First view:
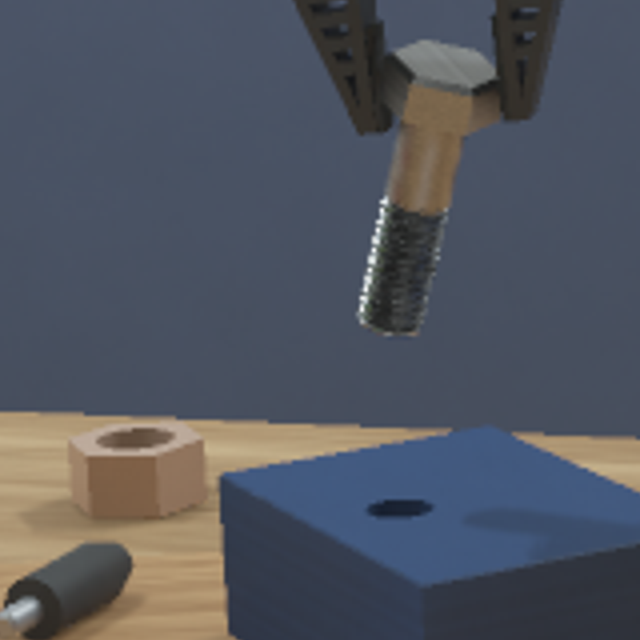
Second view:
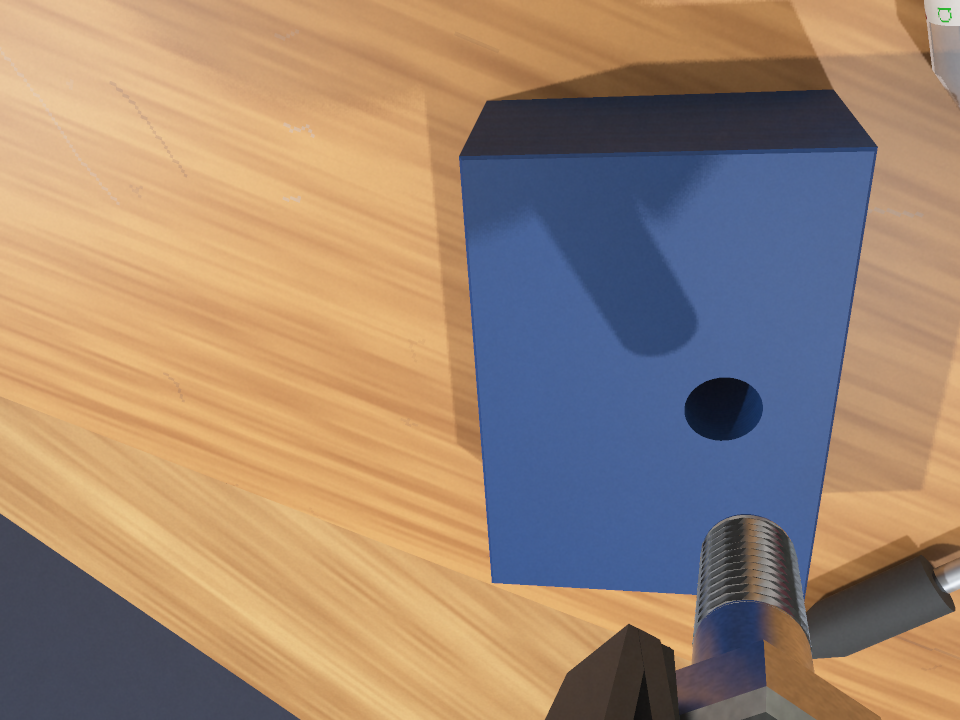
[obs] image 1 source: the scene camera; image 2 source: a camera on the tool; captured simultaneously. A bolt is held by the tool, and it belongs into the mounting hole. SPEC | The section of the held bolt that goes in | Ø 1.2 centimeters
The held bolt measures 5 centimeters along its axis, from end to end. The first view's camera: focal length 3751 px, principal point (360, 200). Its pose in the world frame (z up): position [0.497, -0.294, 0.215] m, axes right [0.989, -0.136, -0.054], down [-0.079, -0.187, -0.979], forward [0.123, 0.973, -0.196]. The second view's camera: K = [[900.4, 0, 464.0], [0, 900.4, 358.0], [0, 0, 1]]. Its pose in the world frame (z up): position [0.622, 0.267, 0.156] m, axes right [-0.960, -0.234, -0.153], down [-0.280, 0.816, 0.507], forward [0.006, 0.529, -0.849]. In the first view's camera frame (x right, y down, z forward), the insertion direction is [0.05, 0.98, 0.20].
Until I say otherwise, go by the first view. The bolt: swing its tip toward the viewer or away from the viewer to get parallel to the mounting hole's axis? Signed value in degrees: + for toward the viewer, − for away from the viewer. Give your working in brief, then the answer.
If it were straight, the bolt would be seen about 77° from end-on
It's seen about 63° from end-on
Its tail end leans 77 - 63 = 14° toward the viewer, so its tip points away from the viewer
So: +14
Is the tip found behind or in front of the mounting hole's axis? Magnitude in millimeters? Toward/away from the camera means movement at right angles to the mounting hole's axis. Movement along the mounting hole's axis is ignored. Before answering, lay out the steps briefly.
The first view: tip at (389, 322), mounting hole at (399, 508)
The second view: tip at (747, 555), mounting hole at (723, 409)
Let g be the gap along the axis, d the offset away from the first view's camera, and s the offset to the right in the first view
s ≈ -0.1 mm
In the first view it looks 32.5 mm out along the axis: 0.96 g + 0.28 d = 32.5
In the second view it looks 0.1 mm across the axis (right is positive): -0.6 d - 0.8 s = 0.1
Solving: g = 33.9 mm, d = 0.0 mm
So: 0.0 mm
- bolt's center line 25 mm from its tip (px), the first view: (417, 196)
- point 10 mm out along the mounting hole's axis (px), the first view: (396, 454)
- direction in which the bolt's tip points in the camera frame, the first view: [-0.19, 0.89, 0.42]
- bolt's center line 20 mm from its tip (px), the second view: (750, 630)
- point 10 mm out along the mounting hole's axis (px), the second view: (729, 446)
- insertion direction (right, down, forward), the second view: [0.15, -0.51, 0.85]
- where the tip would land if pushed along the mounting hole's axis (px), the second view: (723, 409)
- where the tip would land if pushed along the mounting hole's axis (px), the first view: (399, 508)
